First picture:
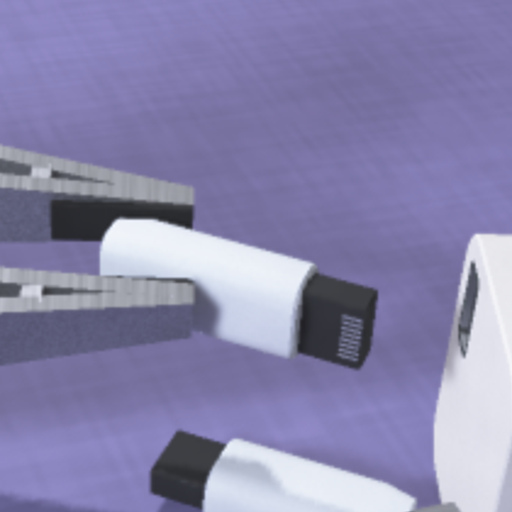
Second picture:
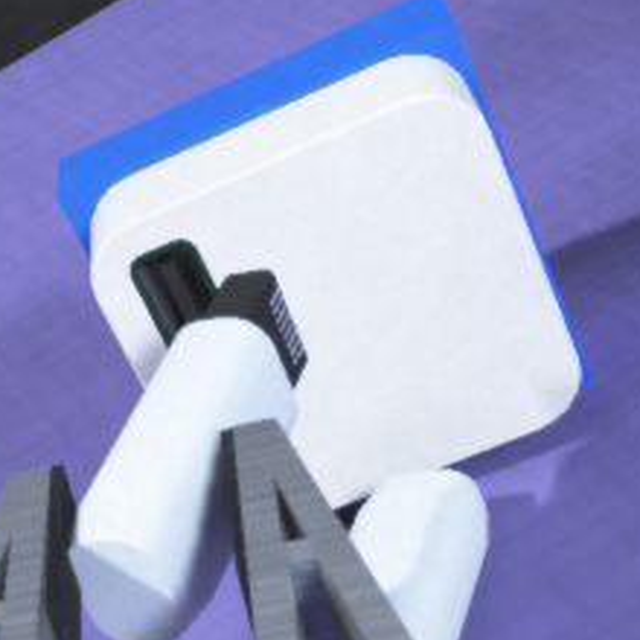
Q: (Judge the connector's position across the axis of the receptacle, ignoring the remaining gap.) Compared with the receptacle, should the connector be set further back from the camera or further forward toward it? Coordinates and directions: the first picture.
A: Further back
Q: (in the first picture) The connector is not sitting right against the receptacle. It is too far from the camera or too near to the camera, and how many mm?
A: Too near to the camera, by 10.5 mm.
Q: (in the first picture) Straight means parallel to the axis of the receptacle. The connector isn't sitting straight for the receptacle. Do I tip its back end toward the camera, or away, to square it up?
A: Toward
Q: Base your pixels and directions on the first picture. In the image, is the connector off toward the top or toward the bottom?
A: Bottom
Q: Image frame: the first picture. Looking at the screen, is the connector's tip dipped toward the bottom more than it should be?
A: Yes
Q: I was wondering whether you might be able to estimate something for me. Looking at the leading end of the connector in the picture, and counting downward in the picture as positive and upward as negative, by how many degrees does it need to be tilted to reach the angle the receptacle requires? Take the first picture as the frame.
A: -13°
